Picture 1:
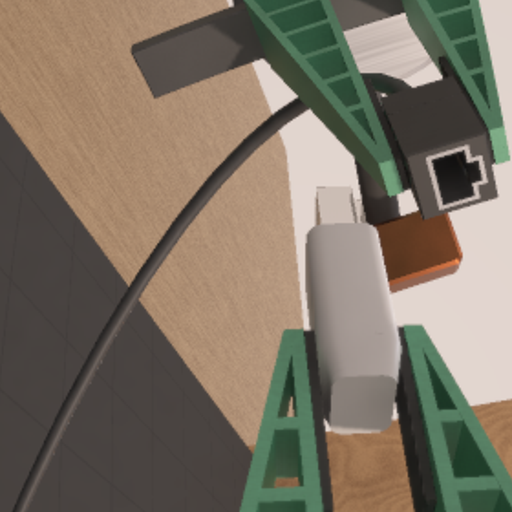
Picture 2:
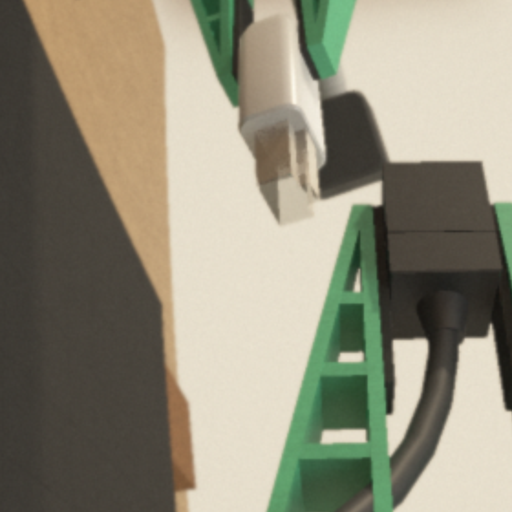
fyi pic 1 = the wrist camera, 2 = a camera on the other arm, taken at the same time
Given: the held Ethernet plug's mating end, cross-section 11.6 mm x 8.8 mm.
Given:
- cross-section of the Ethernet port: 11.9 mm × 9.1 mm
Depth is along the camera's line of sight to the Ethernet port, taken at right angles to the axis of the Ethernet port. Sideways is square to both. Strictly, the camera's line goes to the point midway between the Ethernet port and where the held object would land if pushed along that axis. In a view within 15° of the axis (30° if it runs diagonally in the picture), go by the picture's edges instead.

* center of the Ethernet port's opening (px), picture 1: (453, 178)
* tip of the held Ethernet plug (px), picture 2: (285, 201)
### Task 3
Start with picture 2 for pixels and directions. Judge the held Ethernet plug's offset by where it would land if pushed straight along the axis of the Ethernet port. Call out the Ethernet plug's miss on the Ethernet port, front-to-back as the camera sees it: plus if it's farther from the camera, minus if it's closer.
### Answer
+3.0 mm
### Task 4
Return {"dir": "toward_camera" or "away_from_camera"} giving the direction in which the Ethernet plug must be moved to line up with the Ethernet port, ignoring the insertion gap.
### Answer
{"dir": "toward_camera"}
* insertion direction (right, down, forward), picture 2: [0.05, 0.79, -0.61]
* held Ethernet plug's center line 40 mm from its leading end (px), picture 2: (278, 67)
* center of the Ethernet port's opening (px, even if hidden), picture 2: (429, 196)
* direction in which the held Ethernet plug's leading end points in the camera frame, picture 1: [-0.06, -0.80, 0.59]
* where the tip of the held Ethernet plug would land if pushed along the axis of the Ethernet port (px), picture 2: (285, 214)
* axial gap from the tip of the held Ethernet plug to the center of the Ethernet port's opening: 3.2 mm
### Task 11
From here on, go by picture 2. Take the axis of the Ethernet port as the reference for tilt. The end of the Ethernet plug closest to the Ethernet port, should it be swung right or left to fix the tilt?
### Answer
It should be swung left.
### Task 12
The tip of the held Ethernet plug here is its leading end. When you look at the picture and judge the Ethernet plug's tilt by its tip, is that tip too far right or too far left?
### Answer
The tip is too far right.
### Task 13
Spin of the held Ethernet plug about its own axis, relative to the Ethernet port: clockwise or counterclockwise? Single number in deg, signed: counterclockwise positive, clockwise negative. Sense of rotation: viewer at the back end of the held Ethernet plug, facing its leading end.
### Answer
-18
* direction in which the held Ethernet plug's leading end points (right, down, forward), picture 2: [0.12, 0.79, -0.61]
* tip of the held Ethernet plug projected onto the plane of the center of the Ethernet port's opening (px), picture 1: (329, 200)
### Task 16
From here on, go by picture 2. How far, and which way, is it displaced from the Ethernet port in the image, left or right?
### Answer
24.8 mm left
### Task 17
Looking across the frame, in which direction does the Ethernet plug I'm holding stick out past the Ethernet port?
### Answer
To the left.
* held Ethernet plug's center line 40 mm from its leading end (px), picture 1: (355, 360)
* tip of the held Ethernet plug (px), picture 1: (332, 209)
